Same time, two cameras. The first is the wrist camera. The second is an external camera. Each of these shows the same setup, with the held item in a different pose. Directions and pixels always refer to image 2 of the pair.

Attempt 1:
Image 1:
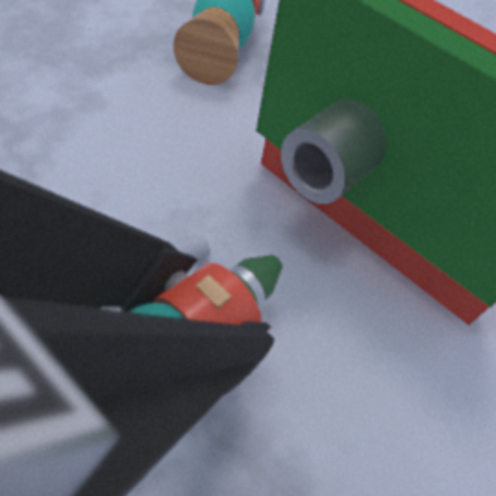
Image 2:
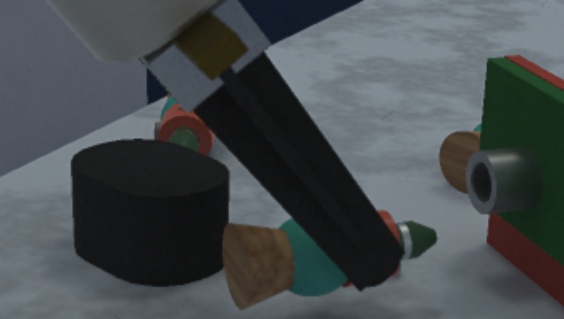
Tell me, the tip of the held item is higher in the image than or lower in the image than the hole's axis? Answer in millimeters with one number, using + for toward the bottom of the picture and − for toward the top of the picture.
14.9
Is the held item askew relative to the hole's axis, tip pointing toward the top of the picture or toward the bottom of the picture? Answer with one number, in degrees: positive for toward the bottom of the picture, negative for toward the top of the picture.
-1
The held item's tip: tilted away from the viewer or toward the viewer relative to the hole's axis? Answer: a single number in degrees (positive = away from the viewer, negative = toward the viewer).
-1
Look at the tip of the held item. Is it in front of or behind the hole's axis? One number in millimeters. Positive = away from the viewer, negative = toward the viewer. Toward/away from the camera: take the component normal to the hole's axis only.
-3.6
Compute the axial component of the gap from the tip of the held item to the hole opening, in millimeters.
20.6 mm

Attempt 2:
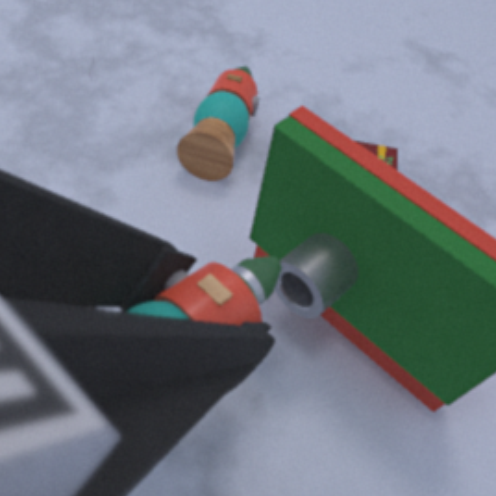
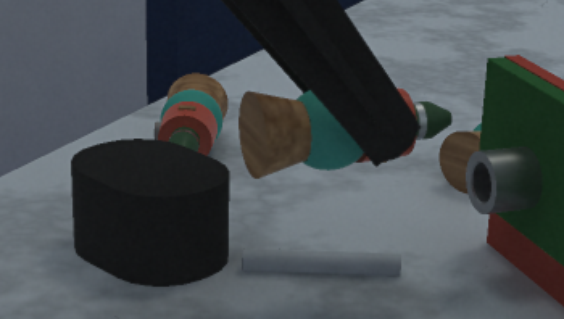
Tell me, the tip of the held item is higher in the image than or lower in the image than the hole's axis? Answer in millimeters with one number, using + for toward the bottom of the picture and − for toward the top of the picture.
-21.3
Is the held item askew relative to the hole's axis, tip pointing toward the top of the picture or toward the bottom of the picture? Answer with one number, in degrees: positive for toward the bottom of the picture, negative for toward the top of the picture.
0
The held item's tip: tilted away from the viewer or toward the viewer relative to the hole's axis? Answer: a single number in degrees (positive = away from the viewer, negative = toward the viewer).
0
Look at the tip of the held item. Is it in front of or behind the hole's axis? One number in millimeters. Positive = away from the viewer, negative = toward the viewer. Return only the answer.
-5.6
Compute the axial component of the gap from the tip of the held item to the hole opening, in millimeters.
11.9 mm

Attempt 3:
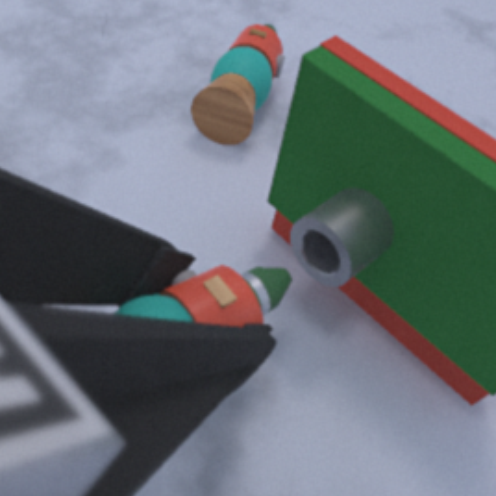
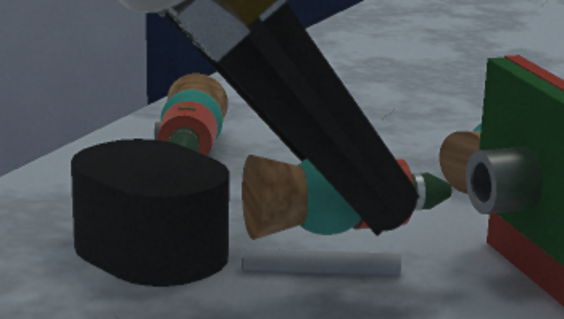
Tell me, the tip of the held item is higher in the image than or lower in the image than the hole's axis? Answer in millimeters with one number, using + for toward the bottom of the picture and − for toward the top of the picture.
1.2
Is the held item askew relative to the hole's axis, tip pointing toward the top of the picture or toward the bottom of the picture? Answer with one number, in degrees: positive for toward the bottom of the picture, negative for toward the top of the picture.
4
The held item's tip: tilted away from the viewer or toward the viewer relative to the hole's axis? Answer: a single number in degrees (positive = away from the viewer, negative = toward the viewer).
-4
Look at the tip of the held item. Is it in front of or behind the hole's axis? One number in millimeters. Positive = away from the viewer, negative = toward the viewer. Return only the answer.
1.7
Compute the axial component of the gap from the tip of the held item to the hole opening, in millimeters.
10.8 mm

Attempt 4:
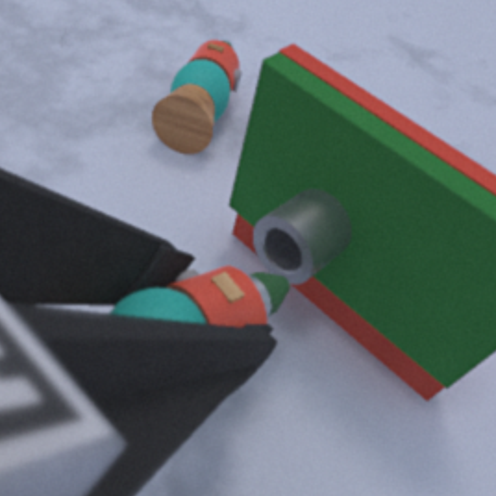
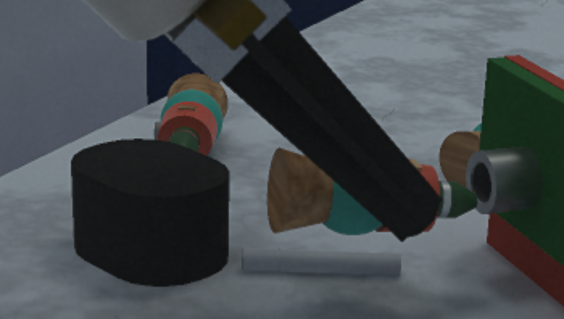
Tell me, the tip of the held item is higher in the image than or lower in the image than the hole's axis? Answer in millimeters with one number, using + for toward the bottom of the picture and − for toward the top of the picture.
5.5
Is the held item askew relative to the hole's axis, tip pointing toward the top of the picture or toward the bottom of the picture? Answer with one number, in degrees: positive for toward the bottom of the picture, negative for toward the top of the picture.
9
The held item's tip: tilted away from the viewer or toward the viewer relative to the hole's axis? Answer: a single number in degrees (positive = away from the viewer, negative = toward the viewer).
-5
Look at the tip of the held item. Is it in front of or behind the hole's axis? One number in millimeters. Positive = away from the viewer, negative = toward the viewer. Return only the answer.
-4.7
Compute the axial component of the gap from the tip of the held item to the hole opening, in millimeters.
5.3 mm

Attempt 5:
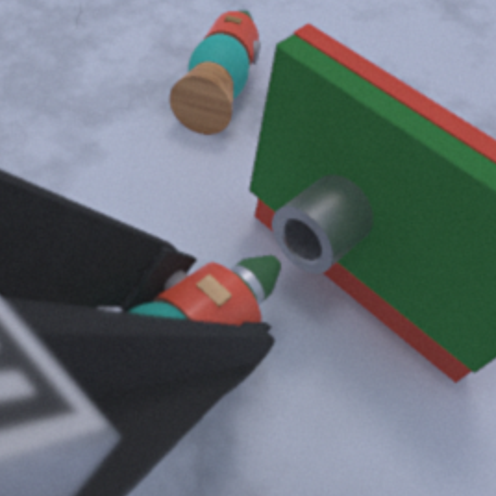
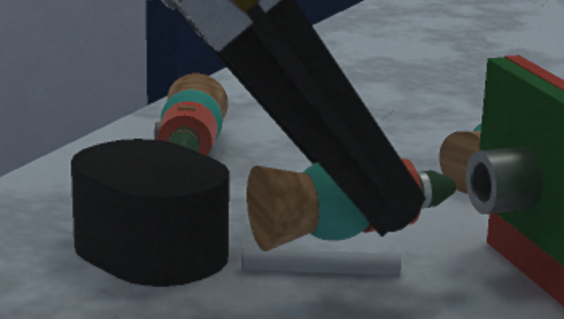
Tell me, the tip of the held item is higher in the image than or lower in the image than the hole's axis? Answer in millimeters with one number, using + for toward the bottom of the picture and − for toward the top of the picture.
0.0
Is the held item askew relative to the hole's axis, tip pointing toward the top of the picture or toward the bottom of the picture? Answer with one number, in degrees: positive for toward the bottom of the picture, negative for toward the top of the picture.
0
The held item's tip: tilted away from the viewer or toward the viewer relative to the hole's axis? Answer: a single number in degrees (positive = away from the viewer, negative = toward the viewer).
0
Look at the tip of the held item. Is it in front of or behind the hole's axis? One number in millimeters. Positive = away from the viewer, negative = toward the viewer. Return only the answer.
0.0
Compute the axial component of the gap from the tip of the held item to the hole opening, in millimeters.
10.2 mm
